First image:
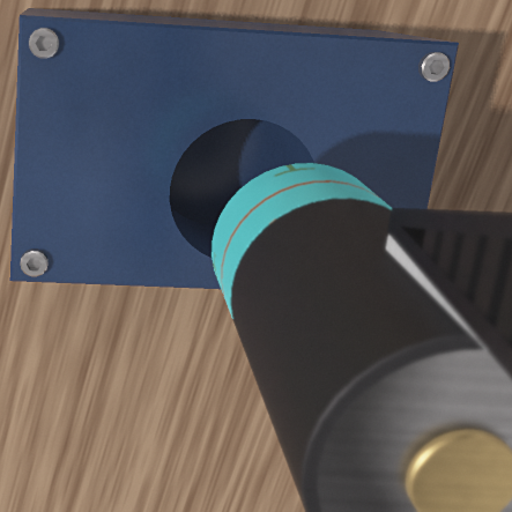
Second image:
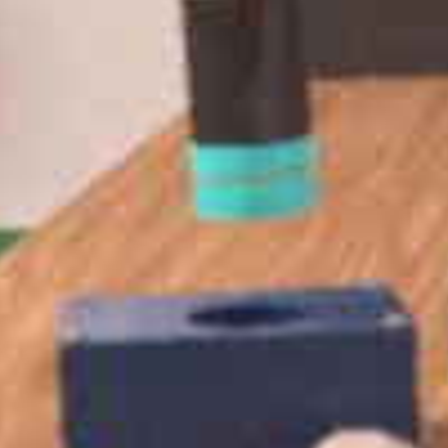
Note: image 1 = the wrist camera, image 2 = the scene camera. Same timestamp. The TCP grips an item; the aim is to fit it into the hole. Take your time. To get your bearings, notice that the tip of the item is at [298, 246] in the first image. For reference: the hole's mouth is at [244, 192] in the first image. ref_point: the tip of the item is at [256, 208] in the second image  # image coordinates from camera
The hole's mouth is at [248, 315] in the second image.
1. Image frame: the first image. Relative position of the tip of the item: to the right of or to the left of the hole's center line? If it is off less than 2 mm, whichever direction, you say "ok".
right
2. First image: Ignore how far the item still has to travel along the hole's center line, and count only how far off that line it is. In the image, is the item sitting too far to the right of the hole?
Yes
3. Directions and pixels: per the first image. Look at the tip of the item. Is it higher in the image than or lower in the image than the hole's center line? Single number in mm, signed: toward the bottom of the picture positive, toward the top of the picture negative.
1
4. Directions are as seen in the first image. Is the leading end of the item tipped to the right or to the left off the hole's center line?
right
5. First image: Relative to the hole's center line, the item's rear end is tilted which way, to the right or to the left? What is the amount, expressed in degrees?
2.7° left
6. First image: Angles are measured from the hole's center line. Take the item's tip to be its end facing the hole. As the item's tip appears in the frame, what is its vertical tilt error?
Tip tilted up
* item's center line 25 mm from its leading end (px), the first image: [343, 309]
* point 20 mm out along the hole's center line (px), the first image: [269, 221]
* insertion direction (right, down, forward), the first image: [-0.05, -0.25, 0.97]
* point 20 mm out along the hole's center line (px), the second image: [246, 245]
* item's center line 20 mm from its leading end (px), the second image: [251, 136]
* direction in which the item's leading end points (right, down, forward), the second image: [0.11, 0.95, 0.30]
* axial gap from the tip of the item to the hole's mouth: 30 mm
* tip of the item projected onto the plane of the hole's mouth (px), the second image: [258, 316]
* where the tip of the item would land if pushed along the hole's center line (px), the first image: [255, 198]
